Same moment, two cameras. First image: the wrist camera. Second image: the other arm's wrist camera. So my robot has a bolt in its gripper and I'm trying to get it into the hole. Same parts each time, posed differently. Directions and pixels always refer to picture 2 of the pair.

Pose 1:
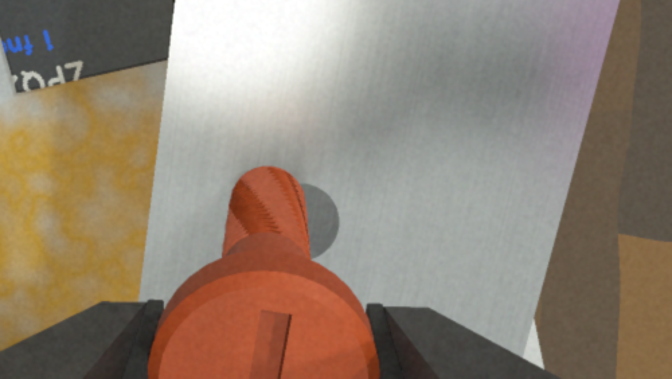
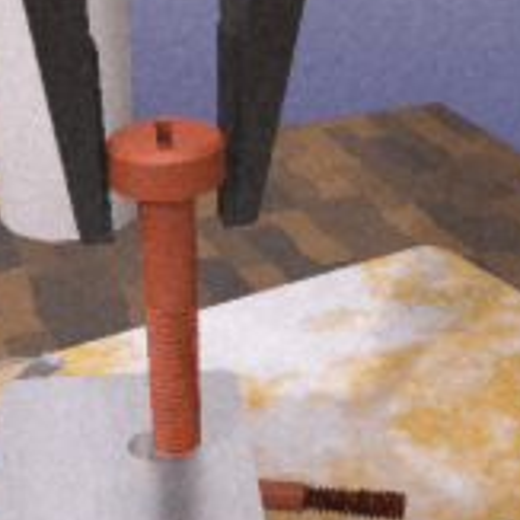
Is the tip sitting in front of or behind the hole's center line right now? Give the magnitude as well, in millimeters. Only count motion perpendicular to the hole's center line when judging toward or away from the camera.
in front, 2.7 mm

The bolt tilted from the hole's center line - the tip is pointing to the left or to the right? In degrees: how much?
right, 1 deg

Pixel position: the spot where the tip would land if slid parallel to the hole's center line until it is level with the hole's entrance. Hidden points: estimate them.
(177, 452)

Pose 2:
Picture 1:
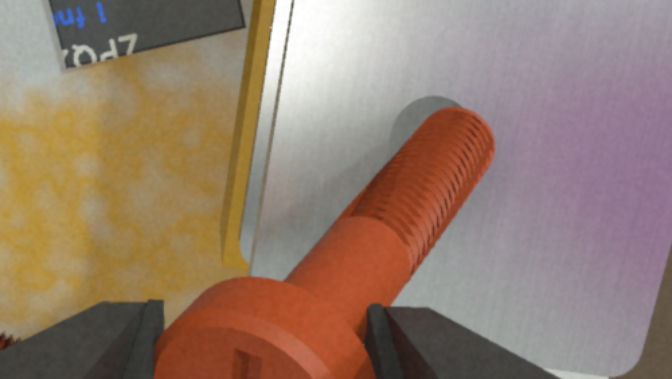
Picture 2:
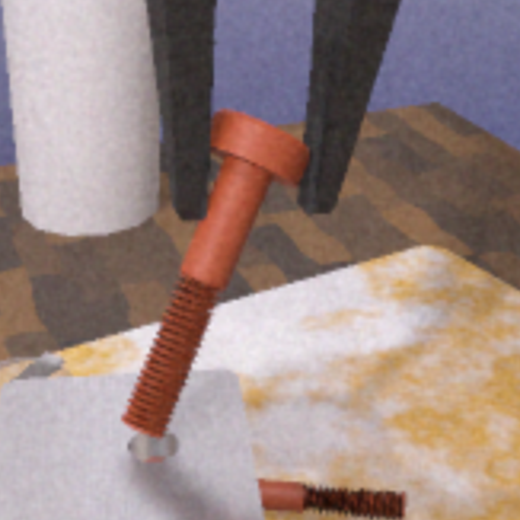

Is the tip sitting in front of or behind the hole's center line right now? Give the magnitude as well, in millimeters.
in front, 0.3 mm

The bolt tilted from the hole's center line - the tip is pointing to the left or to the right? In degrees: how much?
left, 25 deg

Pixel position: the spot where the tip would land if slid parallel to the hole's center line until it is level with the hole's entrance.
(143, 446)

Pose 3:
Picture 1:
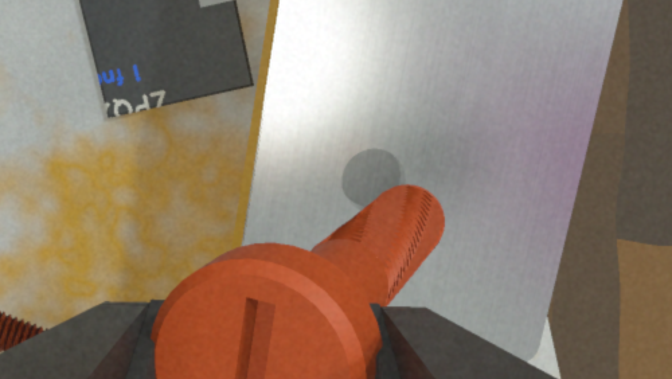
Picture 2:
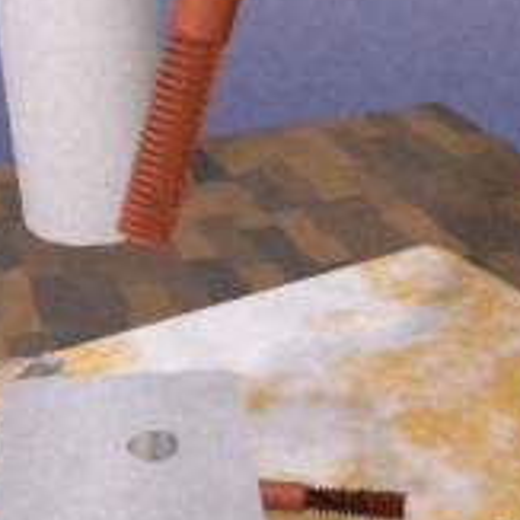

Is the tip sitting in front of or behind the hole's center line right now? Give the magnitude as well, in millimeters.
in front, 0.3 mm

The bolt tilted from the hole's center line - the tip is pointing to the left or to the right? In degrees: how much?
left, 19 deg

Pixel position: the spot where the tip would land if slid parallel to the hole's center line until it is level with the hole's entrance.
(153, 446)

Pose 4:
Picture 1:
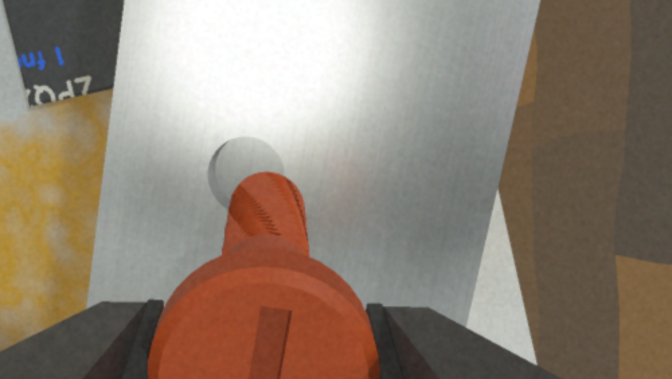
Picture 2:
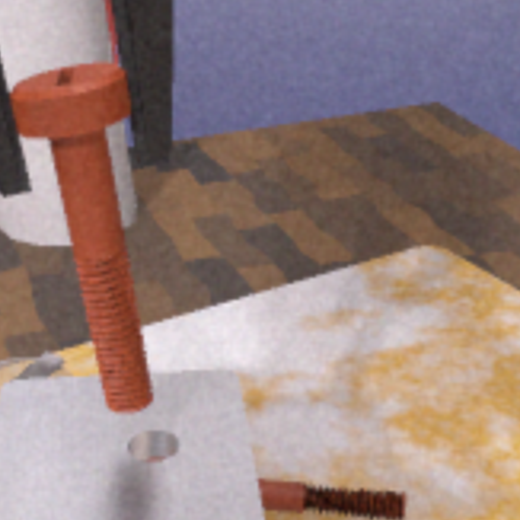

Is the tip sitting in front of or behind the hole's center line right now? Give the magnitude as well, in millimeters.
behind, 2.5 mm

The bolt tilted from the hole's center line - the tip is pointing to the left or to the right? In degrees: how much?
right, 6 deg

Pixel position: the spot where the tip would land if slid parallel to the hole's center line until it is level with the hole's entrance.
(132, 439)
